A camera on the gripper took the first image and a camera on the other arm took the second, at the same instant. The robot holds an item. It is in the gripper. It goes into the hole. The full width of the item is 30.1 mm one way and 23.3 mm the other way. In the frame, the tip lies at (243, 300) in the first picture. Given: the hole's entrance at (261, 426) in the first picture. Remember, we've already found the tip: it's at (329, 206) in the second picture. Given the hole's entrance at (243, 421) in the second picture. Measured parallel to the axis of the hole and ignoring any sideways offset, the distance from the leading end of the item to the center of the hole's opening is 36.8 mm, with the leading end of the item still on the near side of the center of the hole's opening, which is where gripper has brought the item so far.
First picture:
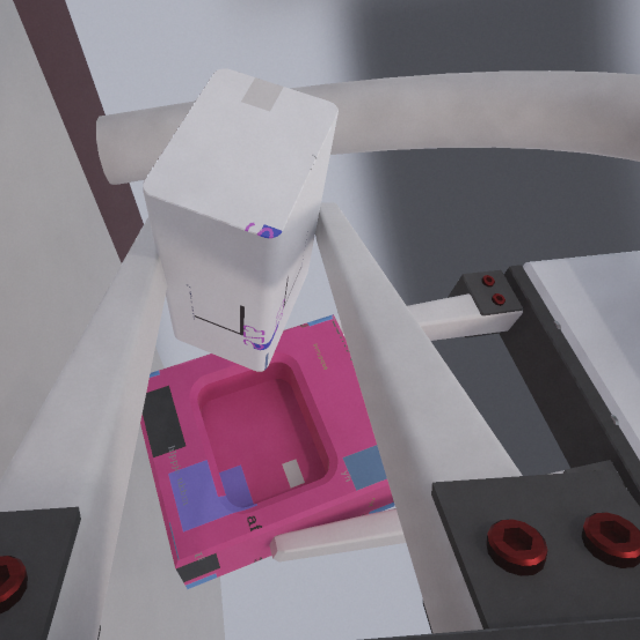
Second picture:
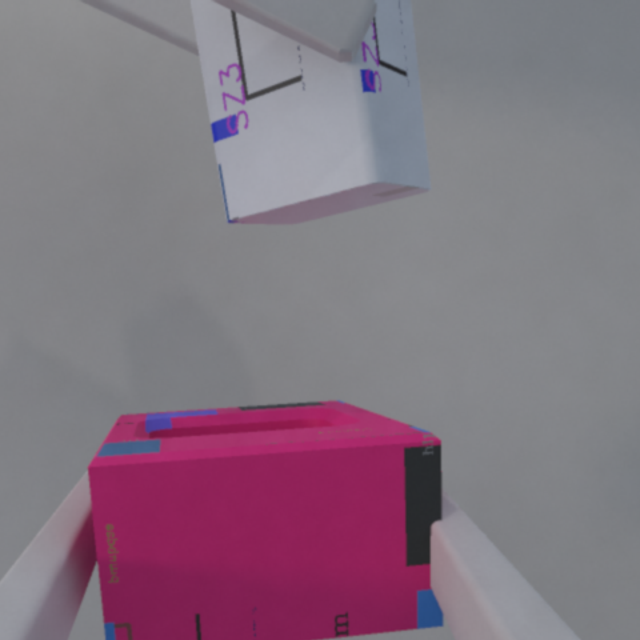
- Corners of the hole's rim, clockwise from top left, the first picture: (192, 385), (287, 354), (335, 471), (230, 511)
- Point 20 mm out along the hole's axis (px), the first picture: (260, 396)
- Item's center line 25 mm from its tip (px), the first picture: (244, 247)
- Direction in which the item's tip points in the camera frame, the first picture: [-0.05, 0.54, 0.84]
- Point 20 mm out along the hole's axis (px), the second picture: (236, 310)
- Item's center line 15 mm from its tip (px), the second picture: (316, 115)
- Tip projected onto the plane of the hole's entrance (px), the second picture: (337, 416)
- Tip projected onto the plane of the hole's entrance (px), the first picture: (247, 368)

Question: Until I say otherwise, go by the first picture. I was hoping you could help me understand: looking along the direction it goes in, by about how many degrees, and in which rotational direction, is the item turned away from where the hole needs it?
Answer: 42° clockwise

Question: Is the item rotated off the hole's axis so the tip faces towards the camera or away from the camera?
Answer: Away

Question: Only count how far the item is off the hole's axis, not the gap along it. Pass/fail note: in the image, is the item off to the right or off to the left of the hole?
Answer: Off to the left

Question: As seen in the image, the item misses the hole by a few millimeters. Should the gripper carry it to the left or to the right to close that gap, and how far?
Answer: To the right, 3 mm

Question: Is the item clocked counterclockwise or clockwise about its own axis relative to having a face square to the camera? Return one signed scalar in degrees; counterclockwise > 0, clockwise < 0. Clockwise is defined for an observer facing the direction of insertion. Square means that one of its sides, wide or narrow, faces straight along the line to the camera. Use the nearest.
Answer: -23

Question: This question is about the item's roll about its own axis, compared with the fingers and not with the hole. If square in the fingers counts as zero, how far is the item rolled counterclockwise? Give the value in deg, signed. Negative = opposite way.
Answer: -25

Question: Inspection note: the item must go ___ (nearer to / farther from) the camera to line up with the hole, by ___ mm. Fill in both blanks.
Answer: Nearer to, 17 mm

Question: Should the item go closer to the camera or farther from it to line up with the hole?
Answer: Closer
